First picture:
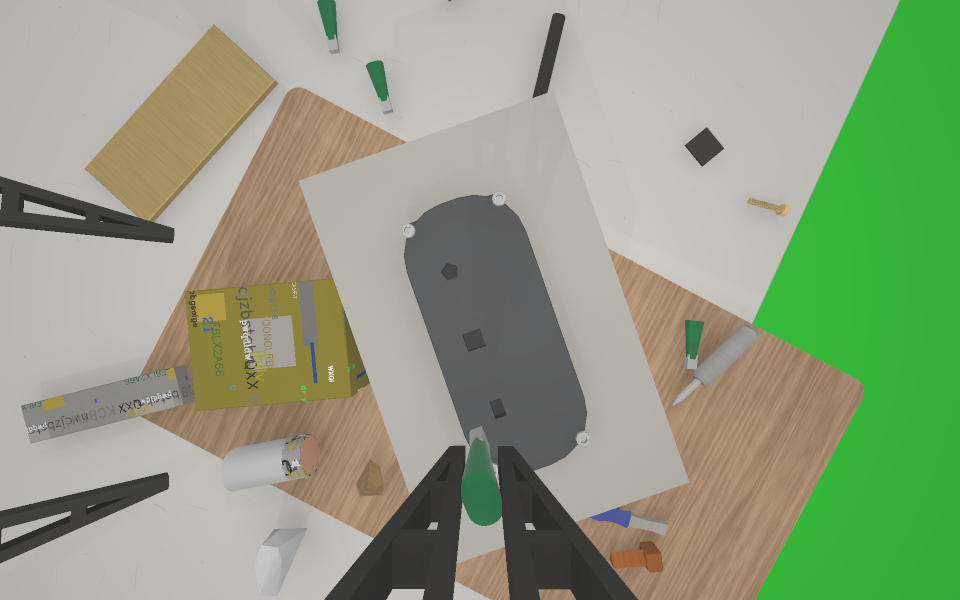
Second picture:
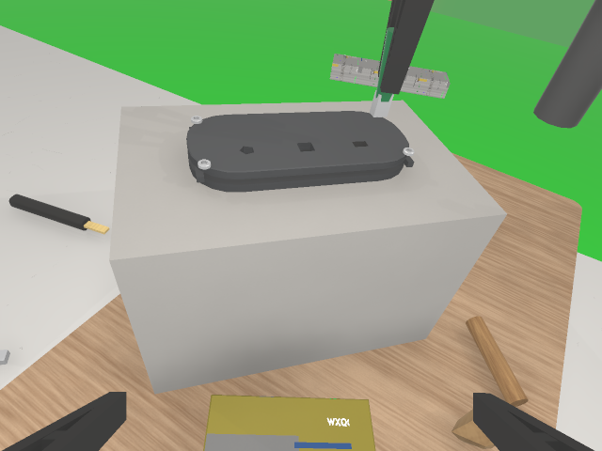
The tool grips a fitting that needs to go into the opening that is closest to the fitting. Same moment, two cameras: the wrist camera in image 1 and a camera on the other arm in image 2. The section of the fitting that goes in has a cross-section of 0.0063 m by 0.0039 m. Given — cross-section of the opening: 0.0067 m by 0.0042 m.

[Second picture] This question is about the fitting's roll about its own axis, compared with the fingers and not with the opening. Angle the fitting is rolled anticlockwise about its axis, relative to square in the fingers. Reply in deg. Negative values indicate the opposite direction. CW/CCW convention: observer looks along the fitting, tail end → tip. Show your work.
Across its tip, its midline runs from (371,115) to (384,114)
Square in the fingers, that would run from (370,113) to (385,116)
So it's rolled about 22° anticlockwise
=> 22
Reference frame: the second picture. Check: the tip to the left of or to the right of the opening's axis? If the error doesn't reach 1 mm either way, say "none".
right
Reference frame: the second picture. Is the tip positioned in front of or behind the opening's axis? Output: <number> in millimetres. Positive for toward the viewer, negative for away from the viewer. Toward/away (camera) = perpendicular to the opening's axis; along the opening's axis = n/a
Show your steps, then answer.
The second picture: tip at (378,114), opening at (360,144)
The first picture: tip at (479,437), opening at (498,408)
Let g be the gap along the axis, d the offset away from the second picture's camera, and s the offset to the right in the second picture
s ≈ 4.2 mm
In the second picture it looks 12.9 mm out along the axis: 0.86 g + 0.51 d - 0.01 s = 12.9
In the first picture it looks -7.0 mm across the axis (right is positive): 0.94 d - 0.34 s = -7.0
Solving: g = 18.6 mm, d = -5.9 mm
=> 5.9
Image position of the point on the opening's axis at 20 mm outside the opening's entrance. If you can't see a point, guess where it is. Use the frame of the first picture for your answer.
(501,429)
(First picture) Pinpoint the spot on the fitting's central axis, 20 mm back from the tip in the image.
(480,470)
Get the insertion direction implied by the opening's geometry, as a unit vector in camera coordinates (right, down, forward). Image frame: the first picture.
[0.00, -0.01, 1.00]
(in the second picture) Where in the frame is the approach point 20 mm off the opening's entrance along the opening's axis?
(370,102)
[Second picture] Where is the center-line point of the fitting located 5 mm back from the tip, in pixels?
(381,103)
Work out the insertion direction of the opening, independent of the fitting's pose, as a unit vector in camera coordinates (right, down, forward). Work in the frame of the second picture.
[-0.11, 0.71, 0.70]
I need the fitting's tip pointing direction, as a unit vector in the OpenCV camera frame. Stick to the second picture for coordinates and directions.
[-0.13, 0.71, 0.69]
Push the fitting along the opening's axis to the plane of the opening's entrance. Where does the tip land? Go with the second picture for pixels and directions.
(367,152)
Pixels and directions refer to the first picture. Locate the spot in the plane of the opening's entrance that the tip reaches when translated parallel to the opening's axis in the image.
(479,416)
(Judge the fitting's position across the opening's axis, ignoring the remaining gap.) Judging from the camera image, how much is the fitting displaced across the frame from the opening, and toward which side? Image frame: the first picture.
6.8 mm toward the left
